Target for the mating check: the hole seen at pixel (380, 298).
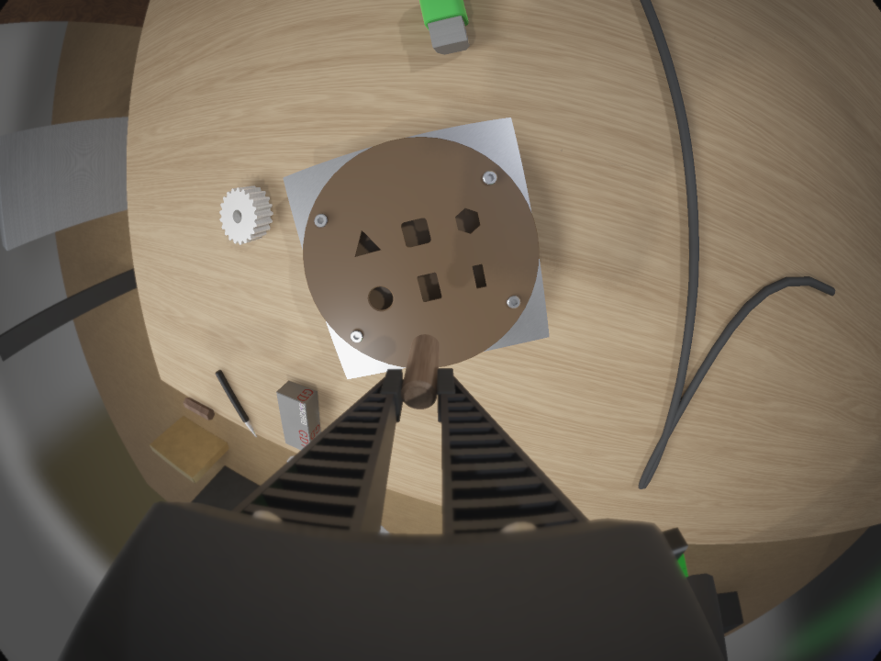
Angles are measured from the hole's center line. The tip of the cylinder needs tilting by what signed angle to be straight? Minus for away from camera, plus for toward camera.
-4.7°
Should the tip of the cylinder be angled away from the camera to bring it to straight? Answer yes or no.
yes
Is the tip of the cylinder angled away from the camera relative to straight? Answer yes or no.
no
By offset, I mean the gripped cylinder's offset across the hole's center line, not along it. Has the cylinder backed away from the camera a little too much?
Yes
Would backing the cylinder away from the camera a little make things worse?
Yes
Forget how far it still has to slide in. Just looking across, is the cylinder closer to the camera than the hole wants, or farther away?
farther away
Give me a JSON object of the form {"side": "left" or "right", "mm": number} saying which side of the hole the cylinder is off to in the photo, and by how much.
{"side": "right", "mm": 26}
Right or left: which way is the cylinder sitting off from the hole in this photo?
right
